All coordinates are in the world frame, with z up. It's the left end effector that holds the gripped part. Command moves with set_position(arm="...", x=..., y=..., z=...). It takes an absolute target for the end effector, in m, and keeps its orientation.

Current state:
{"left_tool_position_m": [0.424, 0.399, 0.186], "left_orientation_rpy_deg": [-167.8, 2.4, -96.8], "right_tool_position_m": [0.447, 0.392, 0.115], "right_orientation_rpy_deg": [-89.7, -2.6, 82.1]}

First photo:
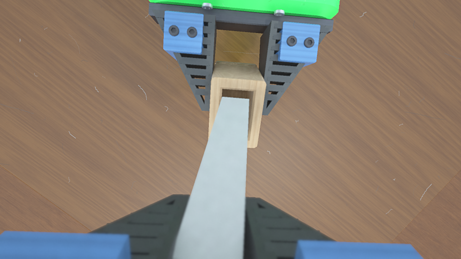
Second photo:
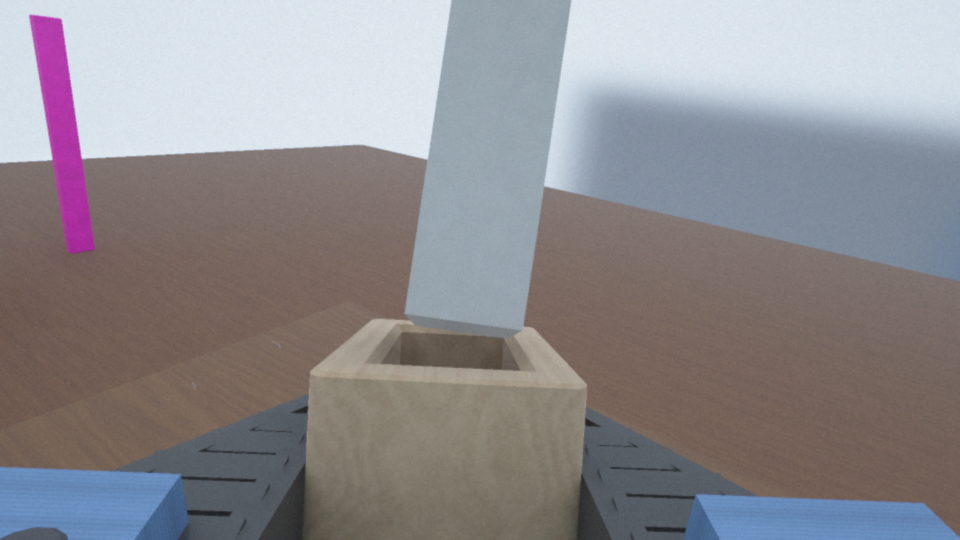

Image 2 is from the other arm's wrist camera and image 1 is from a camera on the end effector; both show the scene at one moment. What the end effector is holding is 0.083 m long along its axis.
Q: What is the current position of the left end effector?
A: [0.424, 0.399, 0.186]
